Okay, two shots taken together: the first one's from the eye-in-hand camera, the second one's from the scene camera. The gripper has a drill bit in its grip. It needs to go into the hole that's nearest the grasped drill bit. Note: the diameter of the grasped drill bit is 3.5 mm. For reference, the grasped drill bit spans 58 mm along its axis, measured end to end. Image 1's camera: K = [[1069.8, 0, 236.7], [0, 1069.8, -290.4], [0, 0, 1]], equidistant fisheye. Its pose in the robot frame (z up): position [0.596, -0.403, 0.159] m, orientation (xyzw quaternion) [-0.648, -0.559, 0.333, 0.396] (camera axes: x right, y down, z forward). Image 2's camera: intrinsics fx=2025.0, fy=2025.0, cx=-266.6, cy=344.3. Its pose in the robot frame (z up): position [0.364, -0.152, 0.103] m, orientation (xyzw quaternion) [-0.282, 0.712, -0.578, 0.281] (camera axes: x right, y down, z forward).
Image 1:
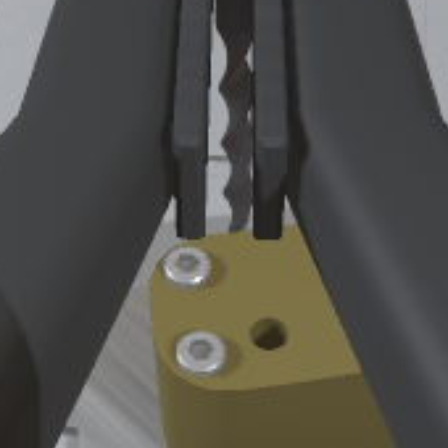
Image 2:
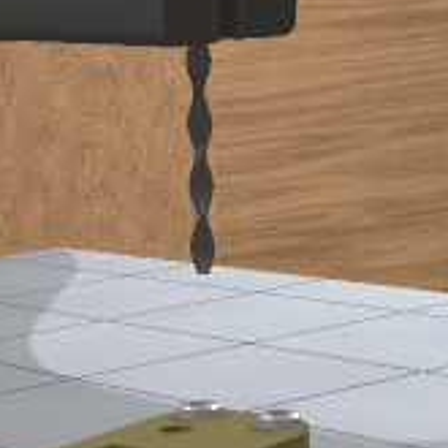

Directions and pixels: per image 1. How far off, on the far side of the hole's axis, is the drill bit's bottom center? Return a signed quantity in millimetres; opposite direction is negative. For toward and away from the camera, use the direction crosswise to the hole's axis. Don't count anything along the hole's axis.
2.2
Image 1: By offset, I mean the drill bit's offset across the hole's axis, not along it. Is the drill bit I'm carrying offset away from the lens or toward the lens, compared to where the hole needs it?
It's offset away from the lens.
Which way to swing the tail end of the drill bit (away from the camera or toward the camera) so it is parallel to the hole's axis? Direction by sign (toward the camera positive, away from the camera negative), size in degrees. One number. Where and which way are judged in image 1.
-1
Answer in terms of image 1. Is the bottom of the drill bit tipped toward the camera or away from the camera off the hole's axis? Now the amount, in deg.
Away, 1 deg
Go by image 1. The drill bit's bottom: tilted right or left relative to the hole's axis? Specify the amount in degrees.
Right, 1 deg
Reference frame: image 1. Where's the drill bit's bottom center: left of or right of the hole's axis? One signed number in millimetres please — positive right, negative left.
-4.2
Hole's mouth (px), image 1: [269, 333]
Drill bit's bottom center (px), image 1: [238, 222]
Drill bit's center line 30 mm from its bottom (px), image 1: [234, 41]
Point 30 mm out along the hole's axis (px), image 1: [278, 199]
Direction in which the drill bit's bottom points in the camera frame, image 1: [0.01, 0.88, 0.47]
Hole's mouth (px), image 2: [176, 429]
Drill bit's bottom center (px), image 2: [203, 273]
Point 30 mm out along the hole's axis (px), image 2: [168, 220]
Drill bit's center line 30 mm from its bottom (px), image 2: [198, 58]
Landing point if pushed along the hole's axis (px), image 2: [208, 426]
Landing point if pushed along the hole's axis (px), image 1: [236, 318]
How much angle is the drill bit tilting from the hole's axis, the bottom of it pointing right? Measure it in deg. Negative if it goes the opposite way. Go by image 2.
-1
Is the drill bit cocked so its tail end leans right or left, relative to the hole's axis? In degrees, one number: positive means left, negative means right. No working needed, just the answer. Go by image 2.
-1
